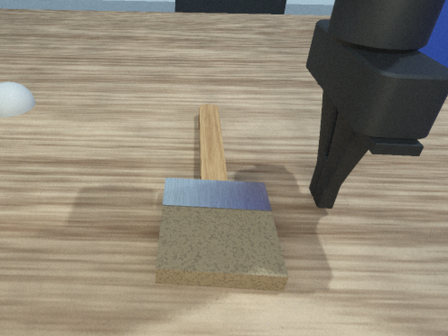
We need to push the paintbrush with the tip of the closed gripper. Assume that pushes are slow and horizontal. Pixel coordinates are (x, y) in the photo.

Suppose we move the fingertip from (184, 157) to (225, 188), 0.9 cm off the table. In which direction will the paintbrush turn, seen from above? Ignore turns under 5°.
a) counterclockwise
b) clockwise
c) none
b
